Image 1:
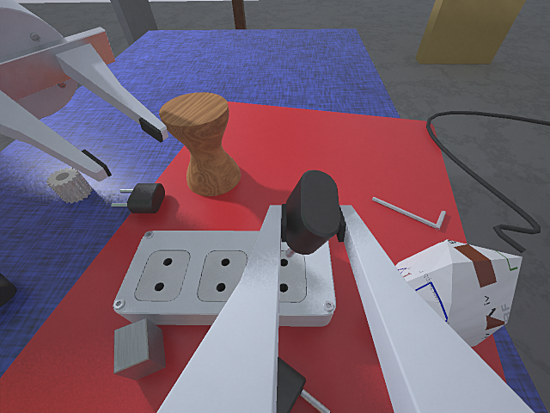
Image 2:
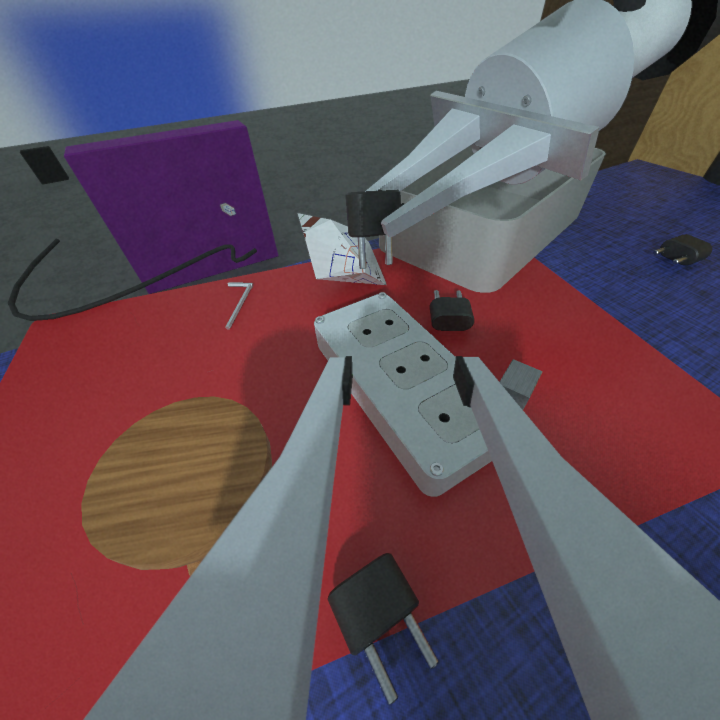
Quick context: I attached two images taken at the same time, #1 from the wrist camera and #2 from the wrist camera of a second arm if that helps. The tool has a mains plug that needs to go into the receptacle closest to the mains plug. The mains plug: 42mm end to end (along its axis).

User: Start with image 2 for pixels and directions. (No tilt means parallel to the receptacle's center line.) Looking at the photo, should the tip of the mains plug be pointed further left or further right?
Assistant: It should be pointed further left.
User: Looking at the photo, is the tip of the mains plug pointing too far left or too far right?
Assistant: It's pointing too far right.
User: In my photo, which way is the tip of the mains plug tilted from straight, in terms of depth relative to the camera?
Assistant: Toward the camera
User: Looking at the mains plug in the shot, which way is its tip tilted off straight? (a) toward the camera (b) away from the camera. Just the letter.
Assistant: a
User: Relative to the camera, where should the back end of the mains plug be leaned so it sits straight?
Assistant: Toward the camera
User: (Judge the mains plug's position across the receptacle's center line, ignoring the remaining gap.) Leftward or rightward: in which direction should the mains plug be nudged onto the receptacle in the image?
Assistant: Rightward
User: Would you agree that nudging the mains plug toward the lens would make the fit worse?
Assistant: No
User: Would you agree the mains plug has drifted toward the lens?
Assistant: No
